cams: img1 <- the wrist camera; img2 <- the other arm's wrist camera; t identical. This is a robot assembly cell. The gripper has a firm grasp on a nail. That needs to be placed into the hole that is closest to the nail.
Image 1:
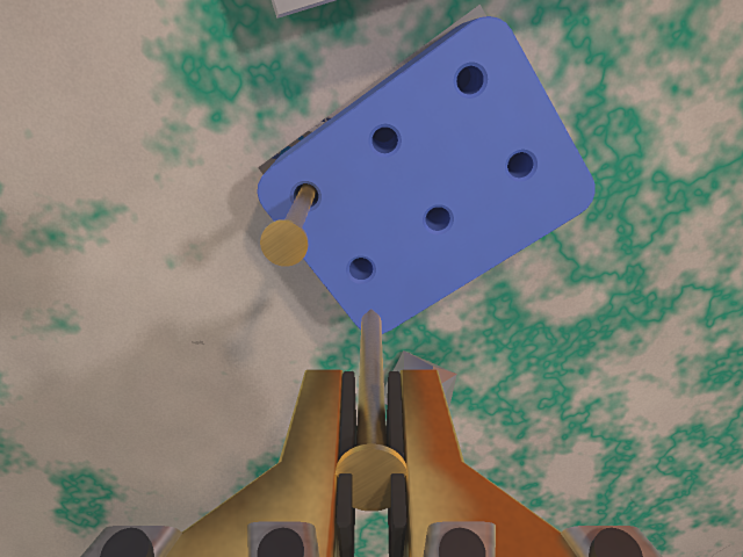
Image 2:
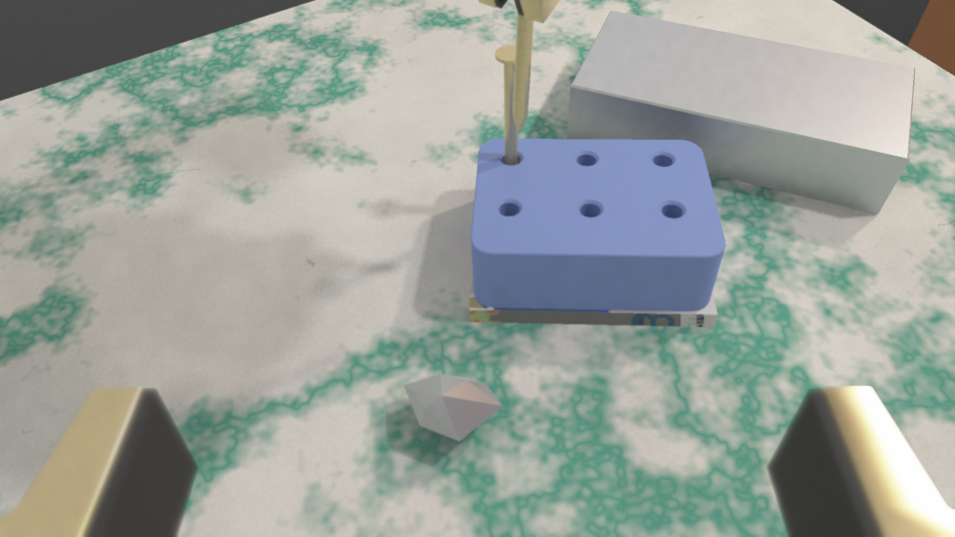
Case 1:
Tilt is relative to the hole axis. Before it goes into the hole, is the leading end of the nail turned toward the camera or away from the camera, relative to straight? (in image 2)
toward
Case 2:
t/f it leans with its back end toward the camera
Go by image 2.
false
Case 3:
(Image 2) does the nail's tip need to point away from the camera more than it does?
yes
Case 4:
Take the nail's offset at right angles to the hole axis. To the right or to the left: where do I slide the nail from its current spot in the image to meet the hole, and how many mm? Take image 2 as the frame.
To the left, 3 mm
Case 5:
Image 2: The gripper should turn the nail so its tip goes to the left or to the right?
So the tip goes to the right.
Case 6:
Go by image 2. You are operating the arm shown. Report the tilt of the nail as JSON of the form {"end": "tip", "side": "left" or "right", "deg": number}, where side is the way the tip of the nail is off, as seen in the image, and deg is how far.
{"end": "tip", "side": "left", "deg": 2.5}
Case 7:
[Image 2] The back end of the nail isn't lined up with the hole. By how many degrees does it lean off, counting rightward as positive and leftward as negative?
+2.5°
